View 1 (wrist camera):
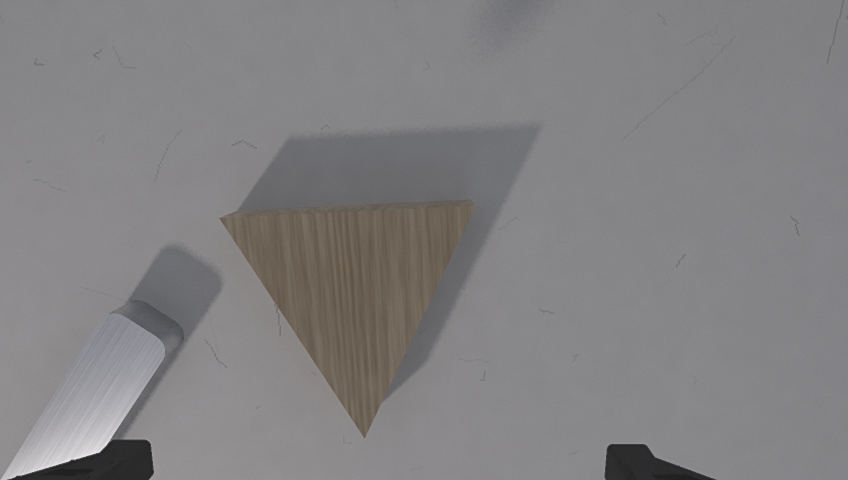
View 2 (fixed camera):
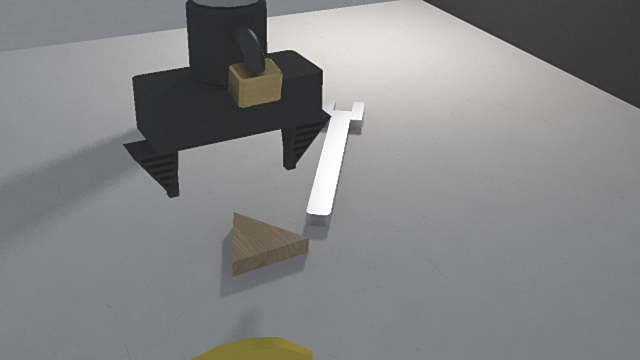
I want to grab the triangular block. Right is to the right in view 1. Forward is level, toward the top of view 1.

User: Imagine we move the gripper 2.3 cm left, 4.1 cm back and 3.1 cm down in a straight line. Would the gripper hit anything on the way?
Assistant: No
